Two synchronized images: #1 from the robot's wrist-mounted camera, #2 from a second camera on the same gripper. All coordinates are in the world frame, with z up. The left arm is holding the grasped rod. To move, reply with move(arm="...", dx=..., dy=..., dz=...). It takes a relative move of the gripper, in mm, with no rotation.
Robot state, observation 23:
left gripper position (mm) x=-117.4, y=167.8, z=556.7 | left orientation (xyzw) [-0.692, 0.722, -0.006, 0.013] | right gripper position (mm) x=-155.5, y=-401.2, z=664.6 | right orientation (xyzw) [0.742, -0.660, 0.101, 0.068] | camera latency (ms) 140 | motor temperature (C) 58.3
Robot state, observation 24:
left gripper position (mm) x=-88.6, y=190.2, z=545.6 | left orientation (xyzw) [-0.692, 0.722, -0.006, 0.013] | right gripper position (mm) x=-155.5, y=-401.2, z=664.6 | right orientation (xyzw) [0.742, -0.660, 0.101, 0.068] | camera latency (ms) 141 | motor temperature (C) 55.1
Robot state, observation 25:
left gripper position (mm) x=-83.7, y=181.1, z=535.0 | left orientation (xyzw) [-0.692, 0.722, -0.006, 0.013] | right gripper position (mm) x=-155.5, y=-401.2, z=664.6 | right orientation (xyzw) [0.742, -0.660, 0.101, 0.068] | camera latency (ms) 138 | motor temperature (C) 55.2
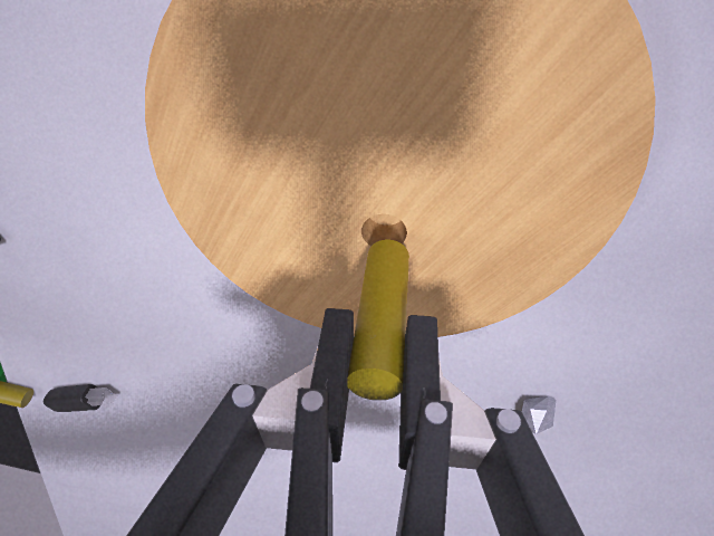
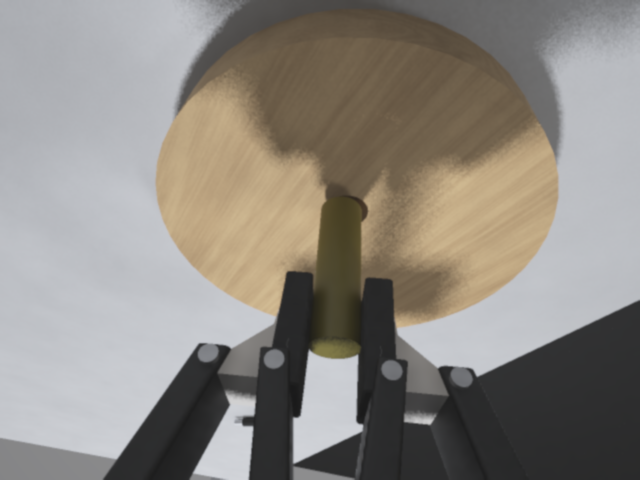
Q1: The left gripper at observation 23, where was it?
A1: x=-117.4, y=167.8, z=556.7

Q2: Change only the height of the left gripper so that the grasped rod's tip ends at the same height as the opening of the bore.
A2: move(arm="left", dx=0.0, dy=0.0, dz=-5.8)
